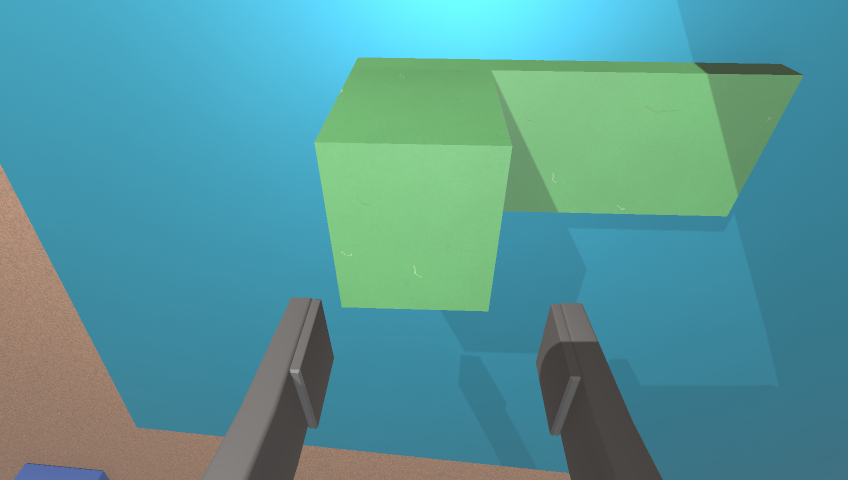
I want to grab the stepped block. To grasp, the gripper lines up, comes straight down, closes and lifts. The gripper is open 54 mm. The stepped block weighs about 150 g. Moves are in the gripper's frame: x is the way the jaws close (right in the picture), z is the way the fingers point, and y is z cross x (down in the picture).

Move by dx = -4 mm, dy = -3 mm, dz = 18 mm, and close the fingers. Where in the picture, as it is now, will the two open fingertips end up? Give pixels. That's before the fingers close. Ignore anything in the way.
(327, 274) and (519, 278)

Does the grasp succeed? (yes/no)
yes

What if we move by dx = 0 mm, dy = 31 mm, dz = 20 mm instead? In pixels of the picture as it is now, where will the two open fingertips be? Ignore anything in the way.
(354, 342) and (515, 346)

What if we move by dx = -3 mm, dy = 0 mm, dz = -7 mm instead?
(309, 353) and (534, 358)

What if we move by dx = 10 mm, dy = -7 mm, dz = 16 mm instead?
(371, 265) and (571, 269)
